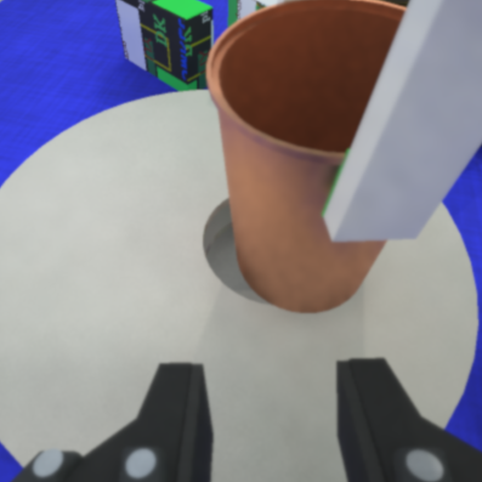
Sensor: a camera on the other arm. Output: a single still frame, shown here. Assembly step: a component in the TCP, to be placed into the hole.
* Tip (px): (299, 252)
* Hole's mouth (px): (274, 239)
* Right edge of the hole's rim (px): (348, 256)
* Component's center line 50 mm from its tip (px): (318, 153)
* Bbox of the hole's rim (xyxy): [202, 187, 348, 305]
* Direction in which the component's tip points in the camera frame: [0.09, 0.63, 0.77]
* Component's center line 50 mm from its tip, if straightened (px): (326, 143)
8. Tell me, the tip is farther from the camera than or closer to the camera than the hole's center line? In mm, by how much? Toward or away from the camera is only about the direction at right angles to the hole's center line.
Closer, 4.5 mm
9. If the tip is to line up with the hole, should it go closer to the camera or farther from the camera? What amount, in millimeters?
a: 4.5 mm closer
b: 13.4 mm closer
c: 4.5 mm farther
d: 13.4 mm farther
c
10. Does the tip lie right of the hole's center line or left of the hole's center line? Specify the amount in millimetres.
Right, 9.4 mm
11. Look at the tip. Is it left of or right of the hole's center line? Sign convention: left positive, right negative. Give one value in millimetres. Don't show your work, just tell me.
-9.4
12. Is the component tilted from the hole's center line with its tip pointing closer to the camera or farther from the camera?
Farther
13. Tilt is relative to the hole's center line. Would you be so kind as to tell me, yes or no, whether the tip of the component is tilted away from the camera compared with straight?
Yes
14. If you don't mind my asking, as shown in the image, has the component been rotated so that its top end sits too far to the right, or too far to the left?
Its top end sits 2° too far to the left.
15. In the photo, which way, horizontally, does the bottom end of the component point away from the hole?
Right
